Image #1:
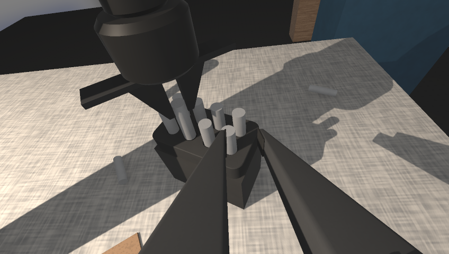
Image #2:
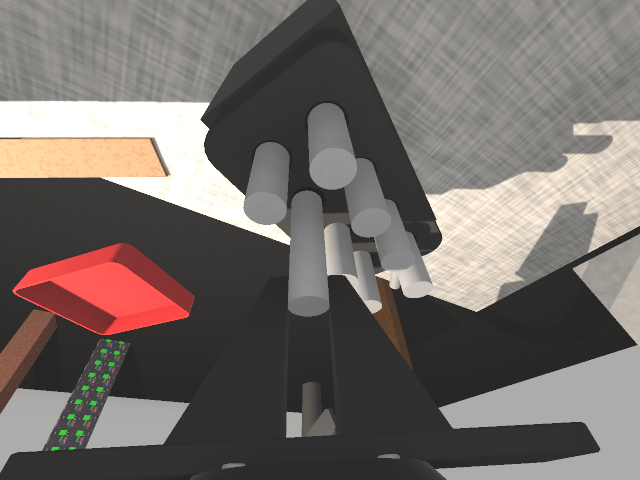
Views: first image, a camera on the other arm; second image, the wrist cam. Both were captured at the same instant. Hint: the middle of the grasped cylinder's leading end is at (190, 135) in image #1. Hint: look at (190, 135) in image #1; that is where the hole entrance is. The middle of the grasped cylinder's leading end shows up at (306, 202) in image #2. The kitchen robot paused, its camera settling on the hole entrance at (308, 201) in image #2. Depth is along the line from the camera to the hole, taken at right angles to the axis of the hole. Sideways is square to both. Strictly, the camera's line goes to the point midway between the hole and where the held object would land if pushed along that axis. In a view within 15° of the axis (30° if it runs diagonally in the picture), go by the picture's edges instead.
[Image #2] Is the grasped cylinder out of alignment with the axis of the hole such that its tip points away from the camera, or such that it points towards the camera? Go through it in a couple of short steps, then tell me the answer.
If it were straight, the grasped cylinder would be seen about 38° from end-on
It's seen about 40° from end-on
Its back end leans 40 - 38 = 2° away from the camera, so its tip points towards the camera
So: towards
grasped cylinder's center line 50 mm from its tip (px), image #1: (179, 107)
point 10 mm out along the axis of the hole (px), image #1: (188, 130)
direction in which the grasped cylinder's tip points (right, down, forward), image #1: [0.10, 0.62, 0.78]
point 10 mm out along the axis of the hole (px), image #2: (308, 215)
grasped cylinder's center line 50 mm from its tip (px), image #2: (308, 289)
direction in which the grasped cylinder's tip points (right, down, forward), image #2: [-0.04, -0.74, 0.67]
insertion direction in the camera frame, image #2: [-0.05, -0.72, 0.69]
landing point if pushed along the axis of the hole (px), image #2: (306, 202)
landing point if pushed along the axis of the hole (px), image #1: (190, 135)
